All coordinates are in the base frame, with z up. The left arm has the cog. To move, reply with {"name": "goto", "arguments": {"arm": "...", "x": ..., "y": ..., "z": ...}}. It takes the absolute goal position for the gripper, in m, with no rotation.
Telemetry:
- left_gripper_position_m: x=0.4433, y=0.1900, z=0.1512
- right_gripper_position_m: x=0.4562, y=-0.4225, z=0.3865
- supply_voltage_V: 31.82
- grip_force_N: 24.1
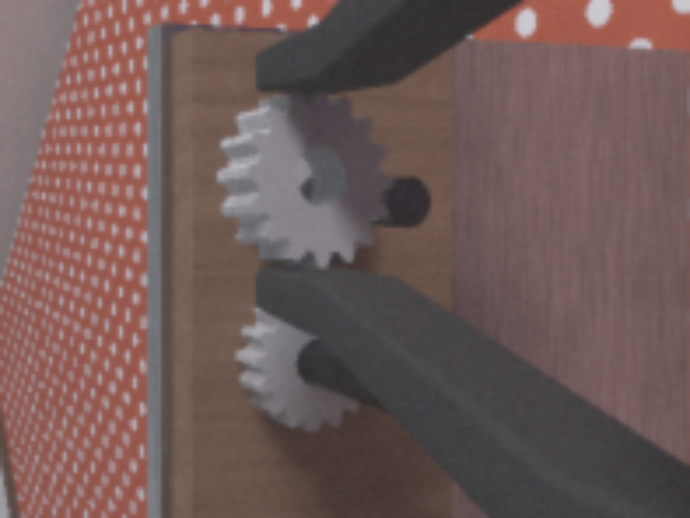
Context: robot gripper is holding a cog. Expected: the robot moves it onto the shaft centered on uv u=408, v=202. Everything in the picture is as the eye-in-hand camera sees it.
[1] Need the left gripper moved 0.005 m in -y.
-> {"name": "goto", "arguments": {"arm": "left", "x": 0.4433, "y": 0.1850, "z": 0.1512}}
